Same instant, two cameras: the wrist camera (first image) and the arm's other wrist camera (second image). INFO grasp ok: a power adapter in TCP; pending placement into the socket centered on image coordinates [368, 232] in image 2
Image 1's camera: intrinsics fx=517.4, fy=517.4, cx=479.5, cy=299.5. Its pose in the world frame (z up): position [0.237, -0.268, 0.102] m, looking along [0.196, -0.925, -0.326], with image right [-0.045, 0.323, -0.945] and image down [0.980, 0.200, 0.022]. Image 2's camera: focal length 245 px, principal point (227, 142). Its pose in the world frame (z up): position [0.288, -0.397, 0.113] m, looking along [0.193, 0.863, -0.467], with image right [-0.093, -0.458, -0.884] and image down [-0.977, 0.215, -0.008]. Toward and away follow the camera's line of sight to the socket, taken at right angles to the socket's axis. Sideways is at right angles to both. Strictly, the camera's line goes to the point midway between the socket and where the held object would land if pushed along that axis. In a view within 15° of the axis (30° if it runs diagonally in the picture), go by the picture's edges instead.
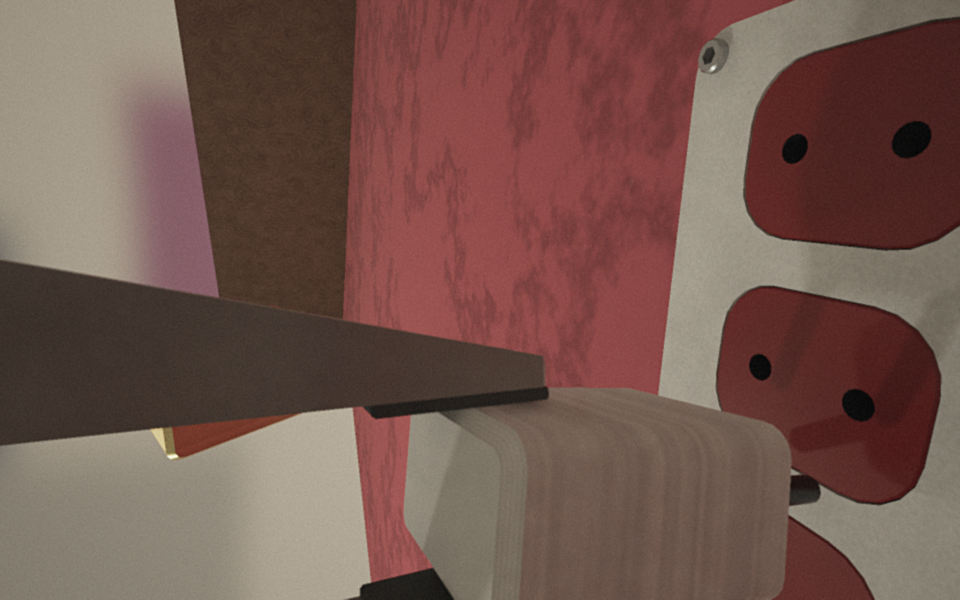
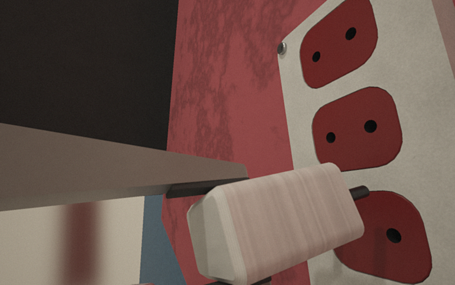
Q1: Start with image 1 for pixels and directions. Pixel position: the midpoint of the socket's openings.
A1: (804, 384)
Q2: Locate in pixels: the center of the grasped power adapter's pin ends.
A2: (755, 470)
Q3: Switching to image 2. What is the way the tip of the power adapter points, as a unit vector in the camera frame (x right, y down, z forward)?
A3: [0.89, -0.12, 0.43]
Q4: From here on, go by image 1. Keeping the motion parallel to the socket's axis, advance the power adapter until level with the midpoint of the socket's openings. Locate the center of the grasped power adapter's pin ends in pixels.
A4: (794, 463)
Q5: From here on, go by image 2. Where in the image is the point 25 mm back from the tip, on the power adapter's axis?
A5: (295, 211)
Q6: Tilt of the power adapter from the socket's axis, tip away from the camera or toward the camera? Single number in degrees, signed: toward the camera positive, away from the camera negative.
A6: 5
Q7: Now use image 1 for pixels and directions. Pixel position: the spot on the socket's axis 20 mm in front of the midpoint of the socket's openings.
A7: (714, 393)
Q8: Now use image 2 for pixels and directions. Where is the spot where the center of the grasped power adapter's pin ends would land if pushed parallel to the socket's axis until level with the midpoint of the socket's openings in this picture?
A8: (359, 194)
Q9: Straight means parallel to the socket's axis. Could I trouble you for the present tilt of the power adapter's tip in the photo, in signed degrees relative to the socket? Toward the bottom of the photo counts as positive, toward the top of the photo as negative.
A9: -6°
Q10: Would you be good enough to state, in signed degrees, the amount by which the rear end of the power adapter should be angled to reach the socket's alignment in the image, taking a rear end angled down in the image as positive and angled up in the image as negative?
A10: -6°
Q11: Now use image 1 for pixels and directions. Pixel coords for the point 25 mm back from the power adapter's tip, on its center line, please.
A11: (644, 478)
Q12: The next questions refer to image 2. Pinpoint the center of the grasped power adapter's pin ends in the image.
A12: (344, 196)
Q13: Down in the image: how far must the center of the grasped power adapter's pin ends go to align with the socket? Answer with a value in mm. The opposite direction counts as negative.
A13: 14.7
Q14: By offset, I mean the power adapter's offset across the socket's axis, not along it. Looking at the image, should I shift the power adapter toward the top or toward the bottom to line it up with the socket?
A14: Shift it toward the bottom of the image.
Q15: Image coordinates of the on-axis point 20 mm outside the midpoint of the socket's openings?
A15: (334, 242)
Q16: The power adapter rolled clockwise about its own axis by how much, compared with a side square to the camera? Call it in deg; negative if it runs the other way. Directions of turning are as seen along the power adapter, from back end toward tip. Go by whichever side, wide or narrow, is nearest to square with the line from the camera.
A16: 1
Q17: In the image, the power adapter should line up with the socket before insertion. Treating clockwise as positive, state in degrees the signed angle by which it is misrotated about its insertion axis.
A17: -11°
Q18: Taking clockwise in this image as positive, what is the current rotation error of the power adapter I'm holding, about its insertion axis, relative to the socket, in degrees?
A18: -11°
